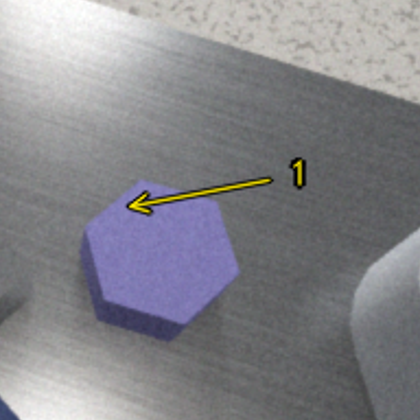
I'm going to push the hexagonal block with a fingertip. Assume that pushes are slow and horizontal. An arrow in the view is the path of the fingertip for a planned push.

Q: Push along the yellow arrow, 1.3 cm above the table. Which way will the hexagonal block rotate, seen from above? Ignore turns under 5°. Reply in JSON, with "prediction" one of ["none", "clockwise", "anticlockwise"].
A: {"prediction": "anticlockwise"}
